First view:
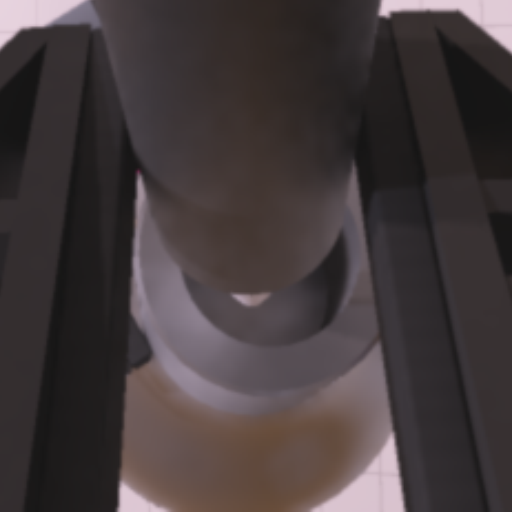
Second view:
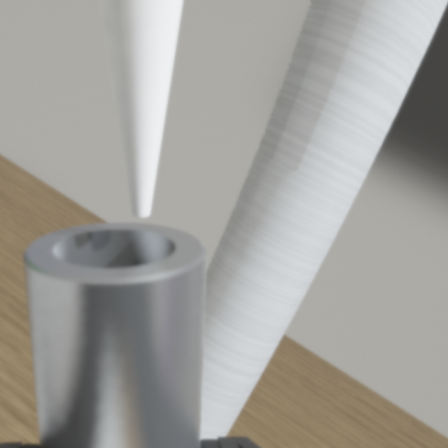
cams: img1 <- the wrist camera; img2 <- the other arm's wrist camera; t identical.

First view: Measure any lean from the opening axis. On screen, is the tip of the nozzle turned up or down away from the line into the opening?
down

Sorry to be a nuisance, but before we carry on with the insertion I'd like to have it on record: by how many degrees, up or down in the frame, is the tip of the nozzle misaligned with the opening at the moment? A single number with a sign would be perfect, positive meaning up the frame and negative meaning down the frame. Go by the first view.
-4.5°

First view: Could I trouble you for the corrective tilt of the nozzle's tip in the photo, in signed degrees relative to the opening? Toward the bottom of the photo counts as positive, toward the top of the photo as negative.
-4.5°

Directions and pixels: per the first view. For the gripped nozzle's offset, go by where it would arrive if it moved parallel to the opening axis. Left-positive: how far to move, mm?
-1 mm

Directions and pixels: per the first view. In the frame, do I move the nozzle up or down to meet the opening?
up

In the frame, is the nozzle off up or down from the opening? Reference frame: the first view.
down

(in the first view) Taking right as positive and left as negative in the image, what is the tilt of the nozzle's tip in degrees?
3.1°
